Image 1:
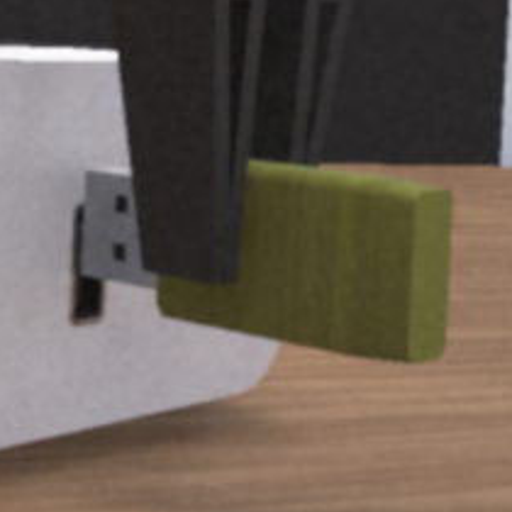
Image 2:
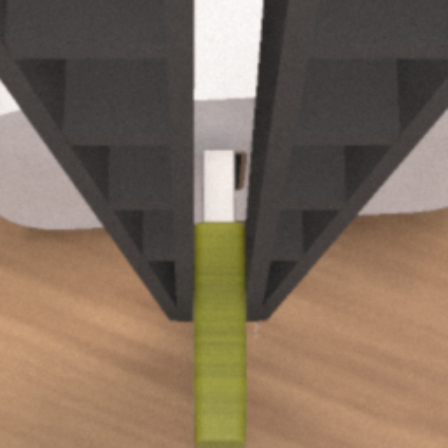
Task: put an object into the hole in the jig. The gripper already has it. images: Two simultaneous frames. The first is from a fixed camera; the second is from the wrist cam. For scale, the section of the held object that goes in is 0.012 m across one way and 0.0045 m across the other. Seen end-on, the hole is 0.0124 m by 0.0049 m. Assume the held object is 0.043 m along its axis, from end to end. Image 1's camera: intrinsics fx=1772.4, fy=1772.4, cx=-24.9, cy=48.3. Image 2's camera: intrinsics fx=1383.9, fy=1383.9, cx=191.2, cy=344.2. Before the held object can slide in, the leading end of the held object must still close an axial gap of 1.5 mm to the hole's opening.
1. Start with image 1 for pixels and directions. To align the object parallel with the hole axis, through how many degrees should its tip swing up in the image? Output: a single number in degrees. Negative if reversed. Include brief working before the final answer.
Tip at x=95, y=220
30 mm back along its center line: x=318, y=257
If it were straight, that would be at x=327, y=256
The difference has a component of 3.0 px down in the image
At about 10.0 px/mm, that's 3.0 / 10.0 = 0.3 mm
Its back end leans asin(0.3 / 30) = 1° that way, so its tip points up in the image
Answer: -1
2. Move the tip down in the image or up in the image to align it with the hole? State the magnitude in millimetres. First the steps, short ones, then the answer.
Tip at x=95, y=220, hole at x=89, y=264
Gap along the axis ≈ 1.5 mm
Pushed straight in, it lands at x=85, y=219
Its miss has a component of 43.9 px up in the image
Scale that way ≈ 8.88 px/mm
Offset = 43.9 / 8.88 = 4.9 mm
Answer: down, 4.9 mm
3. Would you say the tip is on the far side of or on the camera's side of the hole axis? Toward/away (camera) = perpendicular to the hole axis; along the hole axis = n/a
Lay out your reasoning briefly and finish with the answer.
Image 1: tip at x=95, y=220, hole at x=89, y=264
Image 2: tip at x=217, y=166, hole at x=223, y=172
Let g be the gap along the axis, d the offset away from image 1's camera, and s the offset downward in image 1
s ≈ -4.9 mm
In image 1 it looks -0.1 mm out along the axis: 0.79 g + 0.62 d + 0.01 s = -0.1
In image 2 it looks -0.8 mm across the axis (right is positive): 0.97 d - 0.23 s = -0.8
Solving: g = 1.5 mm, d = -2.0 mm
Answer: camera's side
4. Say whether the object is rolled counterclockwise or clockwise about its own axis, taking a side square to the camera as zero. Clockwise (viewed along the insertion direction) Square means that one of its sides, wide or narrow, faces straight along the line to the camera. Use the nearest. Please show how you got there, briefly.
Across its tip, its midline runs from x=93, y=273 to x=97, y=167
Square to the camera, that would run from x=87, y=273 to x=104, y=167
So it's rolled about 10° counterclockwise
Answer: counterclockwise
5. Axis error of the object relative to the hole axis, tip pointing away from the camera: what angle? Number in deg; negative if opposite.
3
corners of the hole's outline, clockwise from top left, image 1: x=78, y=210, x=105, y=208, x=100, y=316, x=72, y=320
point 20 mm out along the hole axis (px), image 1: x=236, y=289
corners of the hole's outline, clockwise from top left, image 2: x=208, y=154, x=242, y=153, x=238, y=188, x=206, y=190
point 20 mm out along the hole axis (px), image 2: x=232, y=298
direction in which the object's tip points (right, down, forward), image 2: [0.00, -0.95, 0.31]
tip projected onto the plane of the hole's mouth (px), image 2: x=217, y=157
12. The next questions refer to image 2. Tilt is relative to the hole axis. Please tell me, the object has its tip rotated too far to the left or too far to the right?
Too far to the right.
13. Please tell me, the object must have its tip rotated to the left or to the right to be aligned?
To the left.
